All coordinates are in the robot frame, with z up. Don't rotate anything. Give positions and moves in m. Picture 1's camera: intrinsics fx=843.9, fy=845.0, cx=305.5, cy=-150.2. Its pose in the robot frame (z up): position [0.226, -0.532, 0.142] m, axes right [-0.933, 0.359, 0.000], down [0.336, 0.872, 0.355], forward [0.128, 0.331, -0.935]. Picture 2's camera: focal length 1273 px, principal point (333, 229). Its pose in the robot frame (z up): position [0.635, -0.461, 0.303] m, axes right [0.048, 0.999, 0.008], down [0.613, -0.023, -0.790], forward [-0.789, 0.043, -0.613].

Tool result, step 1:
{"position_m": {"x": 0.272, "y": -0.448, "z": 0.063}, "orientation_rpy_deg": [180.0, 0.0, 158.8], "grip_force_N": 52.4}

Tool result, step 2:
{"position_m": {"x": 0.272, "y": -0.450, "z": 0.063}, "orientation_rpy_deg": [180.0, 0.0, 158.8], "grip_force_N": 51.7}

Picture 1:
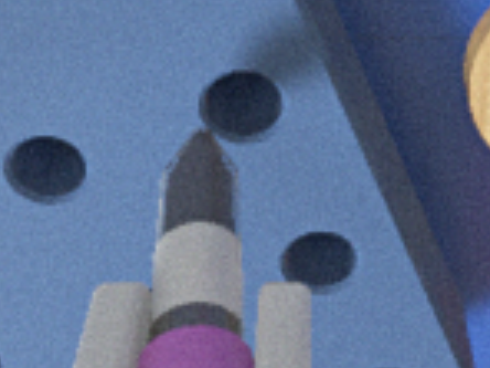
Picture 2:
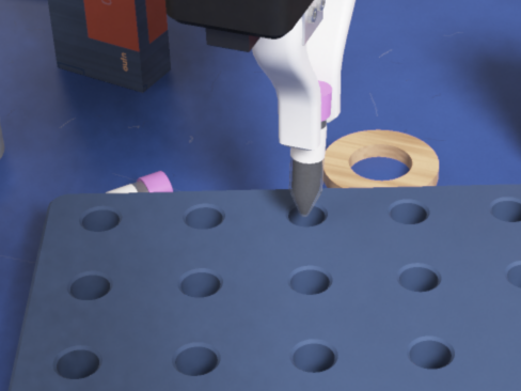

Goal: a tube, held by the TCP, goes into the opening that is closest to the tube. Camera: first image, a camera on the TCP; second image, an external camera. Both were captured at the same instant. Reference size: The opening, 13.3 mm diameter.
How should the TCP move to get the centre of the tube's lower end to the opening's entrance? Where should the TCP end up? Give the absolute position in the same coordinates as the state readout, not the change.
{"x": 0.265, "y": -0.449, "z": 0.058}
